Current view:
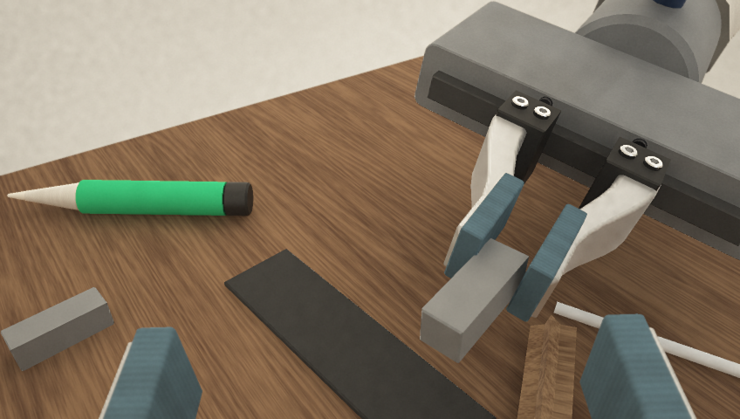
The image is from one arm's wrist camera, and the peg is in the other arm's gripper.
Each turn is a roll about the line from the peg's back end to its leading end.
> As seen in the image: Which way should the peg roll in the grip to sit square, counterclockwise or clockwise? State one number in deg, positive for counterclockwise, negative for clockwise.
-11
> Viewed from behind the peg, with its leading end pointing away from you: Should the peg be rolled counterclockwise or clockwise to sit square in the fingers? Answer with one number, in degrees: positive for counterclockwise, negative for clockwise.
11
